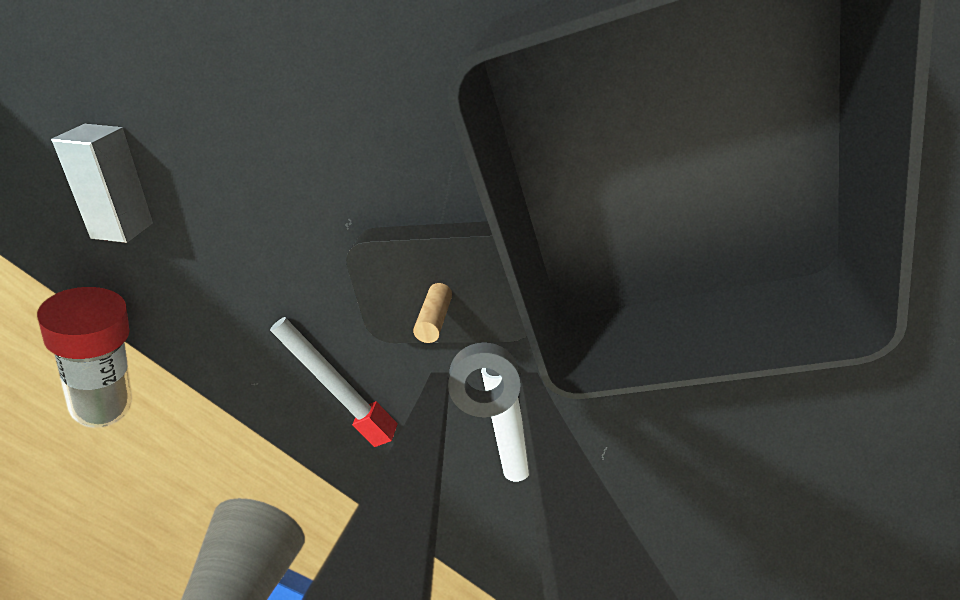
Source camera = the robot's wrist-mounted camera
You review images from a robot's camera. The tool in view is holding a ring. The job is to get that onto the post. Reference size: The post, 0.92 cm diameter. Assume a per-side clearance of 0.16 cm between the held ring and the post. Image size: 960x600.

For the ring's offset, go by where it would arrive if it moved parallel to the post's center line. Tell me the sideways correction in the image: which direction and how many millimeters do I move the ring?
Left, 23 mm
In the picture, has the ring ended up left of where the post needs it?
No
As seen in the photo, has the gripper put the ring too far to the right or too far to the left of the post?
It has put it too far to the right.
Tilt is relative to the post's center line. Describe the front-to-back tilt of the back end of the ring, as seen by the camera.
Leaning toward the camera
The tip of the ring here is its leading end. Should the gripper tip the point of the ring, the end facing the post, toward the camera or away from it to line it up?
Toward the camera
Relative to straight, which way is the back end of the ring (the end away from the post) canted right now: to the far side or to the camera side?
Camera side
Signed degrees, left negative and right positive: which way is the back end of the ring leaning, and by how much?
+5°
